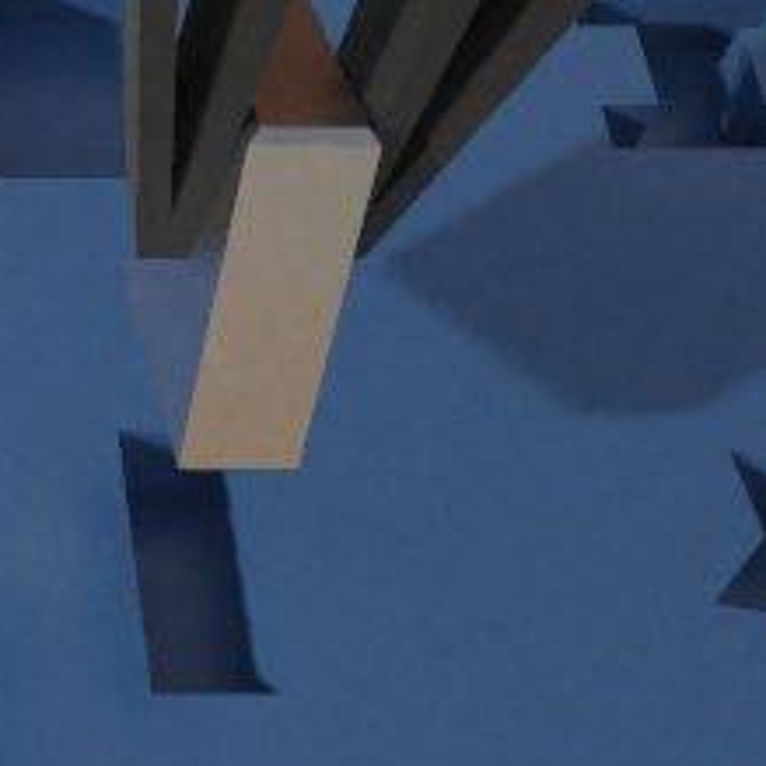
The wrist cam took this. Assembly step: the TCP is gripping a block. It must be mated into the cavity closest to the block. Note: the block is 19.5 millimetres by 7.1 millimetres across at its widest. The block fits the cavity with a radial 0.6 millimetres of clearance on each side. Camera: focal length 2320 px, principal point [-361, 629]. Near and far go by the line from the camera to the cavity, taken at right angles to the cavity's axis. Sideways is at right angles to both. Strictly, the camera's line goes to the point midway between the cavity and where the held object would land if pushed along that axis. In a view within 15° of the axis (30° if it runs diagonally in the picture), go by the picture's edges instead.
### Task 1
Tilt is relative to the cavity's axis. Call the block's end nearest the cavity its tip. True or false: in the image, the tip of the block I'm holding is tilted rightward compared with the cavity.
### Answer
True

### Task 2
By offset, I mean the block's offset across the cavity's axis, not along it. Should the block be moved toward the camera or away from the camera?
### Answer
toward the camera

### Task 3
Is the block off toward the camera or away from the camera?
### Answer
away from the camera

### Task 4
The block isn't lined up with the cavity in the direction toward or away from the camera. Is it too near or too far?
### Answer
Too far

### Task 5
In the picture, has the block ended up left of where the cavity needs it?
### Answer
Yes

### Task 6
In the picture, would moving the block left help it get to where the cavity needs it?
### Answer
No

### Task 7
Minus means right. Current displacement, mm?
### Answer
3 mm

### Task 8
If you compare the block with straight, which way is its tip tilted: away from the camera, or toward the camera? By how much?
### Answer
Toward the camera, 16 degrees

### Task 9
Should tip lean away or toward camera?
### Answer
away
